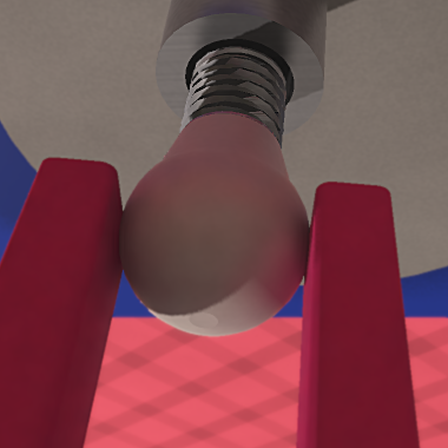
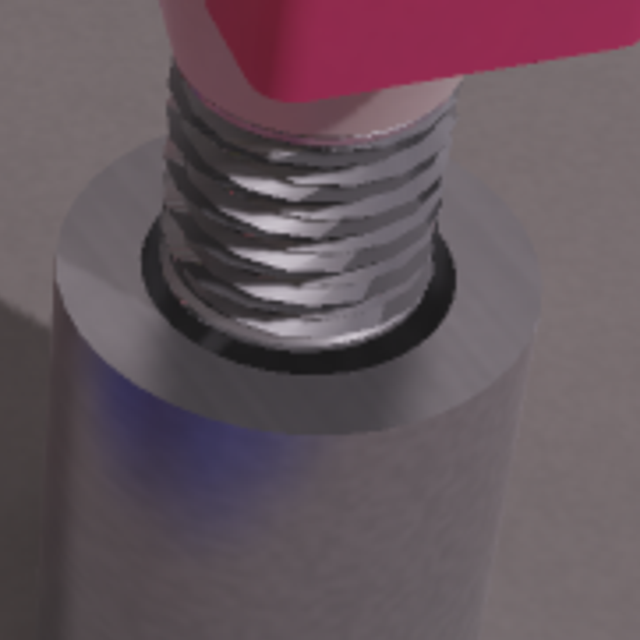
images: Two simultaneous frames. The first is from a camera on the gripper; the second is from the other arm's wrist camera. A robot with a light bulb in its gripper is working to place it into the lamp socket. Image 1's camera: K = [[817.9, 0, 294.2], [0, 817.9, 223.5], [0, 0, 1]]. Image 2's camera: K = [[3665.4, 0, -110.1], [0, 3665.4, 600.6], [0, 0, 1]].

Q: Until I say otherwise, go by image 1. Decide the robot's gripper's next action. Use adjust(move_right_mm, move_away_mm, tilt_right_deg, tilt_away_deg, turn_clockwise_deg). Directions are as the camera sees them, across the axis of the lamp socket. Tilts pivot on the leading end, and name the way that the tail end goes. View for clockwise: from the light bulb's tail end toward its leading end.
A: adjust(0.0, 0.2, 0, 0, 0)
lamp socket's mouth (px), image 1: (239, 82)
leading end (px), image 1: (239, 82)
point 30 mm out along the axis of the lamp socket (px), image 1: (212, 282)
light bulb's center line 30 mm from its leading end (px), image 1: (209, 281)
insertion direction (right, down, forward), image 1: [0.05, -0.78, 0.62]
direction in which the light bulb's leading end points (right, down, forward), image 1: [0.06, -0.77, 0.63]
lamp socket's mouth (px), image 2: (298, 268)
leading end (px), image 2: (293, 265)
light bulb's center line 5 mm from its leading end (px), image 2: (303, 175)
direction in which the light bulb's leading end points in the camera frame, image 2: [0.00, 0.69, 0.73]
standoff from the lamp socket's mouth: 0.2 mm
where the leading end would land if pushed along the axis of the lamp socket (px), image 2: (293, 269)
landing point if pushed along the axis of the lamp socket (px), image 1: (239, 81)
